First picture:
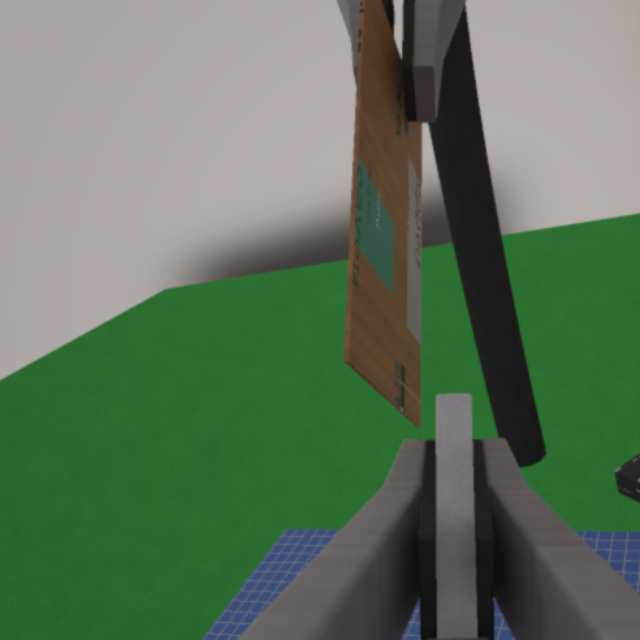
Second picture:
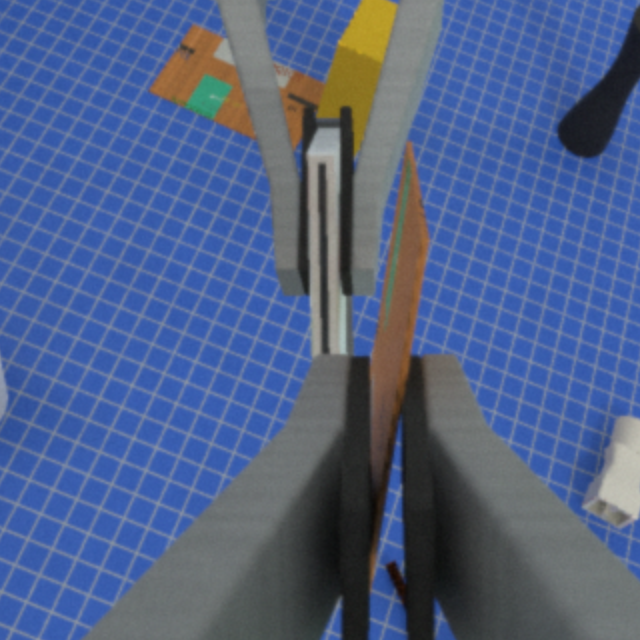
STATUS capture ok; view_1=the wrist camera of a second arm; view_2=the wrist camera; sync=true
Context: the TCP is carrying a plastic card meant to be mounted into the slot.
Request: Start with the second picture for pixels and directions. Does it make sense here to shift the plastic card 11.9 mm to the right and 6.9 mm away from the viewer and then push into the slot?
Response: Not yet. That move goes the wrong way. Turn the plastic card 9.4 degrees anticlockwise, as seen from its rear end. Move the plastic card 11.9 mm to the left and 6.9 mm away from the viewer. Then slide it straight in.

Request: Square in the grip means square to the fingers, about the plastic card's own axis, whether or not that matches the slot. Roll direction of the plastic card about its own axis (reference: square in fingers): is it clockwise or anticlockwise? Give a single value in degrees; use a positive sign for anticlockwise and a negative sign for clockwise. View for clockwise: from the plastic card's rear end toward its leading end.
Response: -9.4

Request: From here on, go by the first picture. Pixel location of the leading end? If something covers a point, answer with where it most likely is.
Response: (389, 401)

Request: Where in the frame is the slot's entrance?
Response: (454, 432)

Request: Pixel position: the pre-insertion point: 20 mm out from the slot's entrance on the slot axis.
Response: (452, 338)

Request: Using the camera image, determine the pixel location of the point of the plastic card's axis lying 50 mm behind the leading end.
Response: (393, 179)

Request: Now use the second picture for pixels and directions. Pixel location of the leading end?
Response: (386, 277)

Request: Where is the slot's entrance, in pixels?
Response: (324, 297)

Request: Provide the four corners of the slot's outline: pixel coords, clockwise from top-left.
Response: (317, 166), (326, 166), (330, 424), (322, 424)

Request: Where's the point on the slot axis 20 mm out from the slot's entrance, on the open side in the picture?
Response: (318, 330)

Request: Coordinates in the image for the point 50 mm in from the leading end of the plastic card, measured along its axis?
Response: (387, 362)

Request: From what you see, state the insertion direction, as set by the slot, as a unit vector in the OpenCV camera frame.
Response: [0.02, -0.16, 0.99]

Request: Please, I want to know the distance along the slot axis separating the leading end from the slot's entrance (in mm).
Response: 5.1 mm

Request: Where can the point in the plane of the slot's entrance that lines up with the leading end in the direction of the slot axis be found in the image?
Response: (386, 269)

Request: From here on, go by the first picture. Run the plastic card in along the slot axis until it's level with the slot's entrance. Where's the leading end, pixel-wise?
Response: (388, 427)

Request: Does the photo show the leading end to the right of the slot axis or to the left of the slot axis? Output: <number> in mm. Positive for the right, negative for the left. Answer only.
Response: -12.8

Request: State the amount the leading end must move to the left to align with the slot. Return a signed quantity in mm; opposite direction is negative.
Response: -12.8
